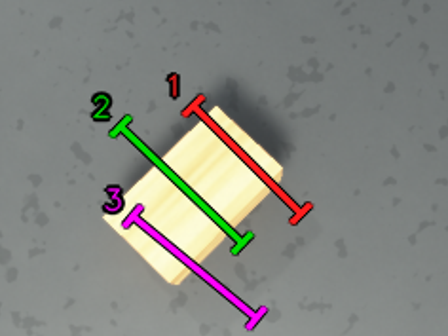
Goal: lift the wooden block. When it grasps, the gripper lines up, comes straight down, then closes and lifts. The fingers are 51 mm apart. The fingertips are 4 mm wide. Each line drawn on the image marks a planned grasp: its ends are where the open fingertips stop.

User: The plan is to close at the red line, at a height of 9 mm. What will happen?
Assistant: It's held firmly, and lifts cleanly.
